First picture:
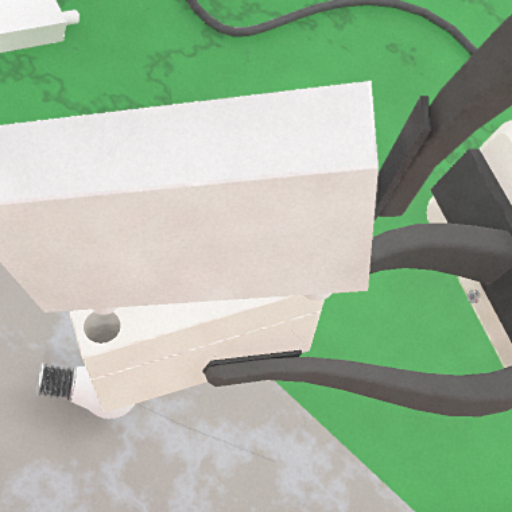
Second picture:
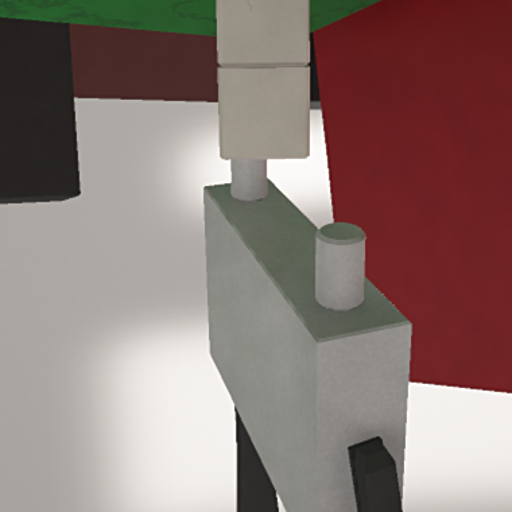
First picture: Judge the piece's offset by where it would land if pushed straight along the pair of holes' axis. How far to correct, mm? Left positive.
2 mm

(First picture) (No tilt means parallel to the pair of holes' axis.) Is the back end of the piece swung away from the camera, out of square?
No

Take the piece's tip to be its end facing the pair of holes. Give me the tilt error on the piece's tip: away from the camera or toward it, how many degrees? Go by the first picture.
Away from the camera, 2.8°

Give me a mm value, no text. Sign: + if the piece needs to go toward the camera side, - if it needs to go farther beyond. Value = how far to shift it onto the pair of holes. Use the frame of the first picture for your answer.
-4

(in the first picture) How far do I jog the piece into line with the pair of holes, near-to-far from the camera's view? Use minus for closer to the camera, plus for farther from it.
+4 mm

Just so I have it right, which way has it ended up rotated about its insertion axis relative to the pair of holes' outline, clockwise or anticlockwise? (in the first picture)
Clockwise

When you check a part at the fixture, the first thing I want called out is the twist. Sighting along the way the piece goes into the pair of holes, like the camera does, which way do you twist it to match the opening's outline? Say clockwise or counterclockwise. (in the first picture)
counterclockwise

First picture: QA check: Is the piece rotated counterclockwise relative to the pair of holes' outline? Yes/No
No

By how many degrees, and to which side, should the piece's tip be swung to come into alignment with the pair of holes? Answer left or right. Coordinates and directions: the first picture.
8.7 degrees, left

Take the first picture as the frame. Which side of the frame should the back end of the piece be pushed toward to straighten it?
Right

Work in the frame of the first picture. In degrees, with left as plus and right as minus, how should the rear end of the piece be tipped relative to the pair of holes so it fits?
-8.7°
